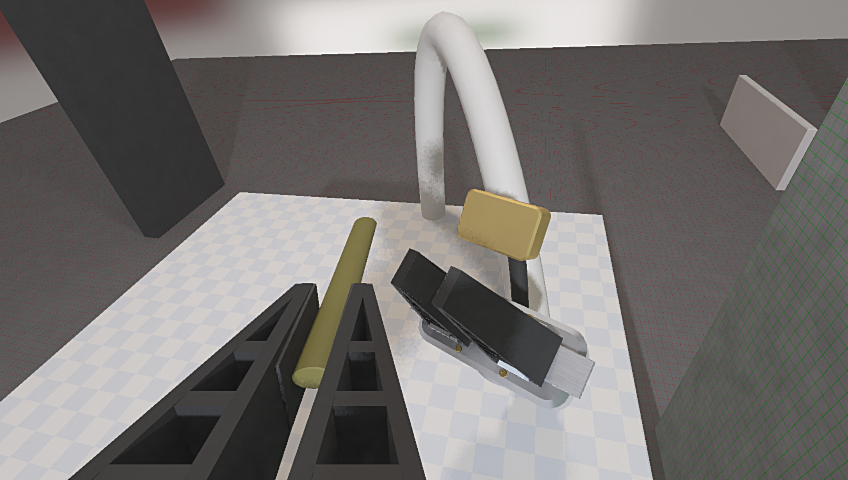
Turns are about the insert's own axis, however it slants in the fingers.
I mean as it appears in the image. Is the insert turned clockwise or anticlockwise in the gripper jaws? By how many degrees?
anticlockwise, 5°
